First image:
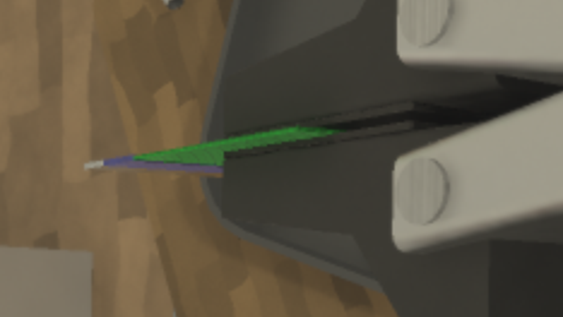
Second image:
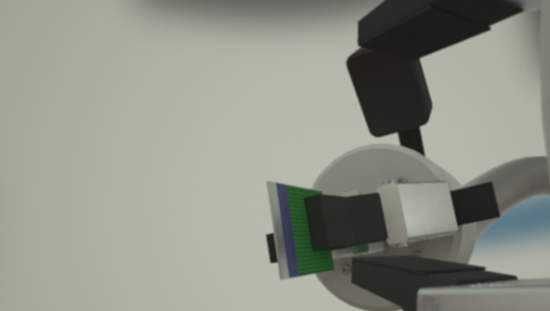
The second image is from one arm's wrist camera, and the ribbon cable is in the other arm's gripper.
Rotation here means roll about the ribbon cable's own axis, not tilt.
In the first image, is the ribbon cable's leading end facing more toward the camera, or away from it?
Away
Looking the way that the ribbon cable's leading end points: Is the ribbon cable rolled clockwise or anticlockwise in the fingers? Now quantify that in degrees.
Anticlockwise, 2°
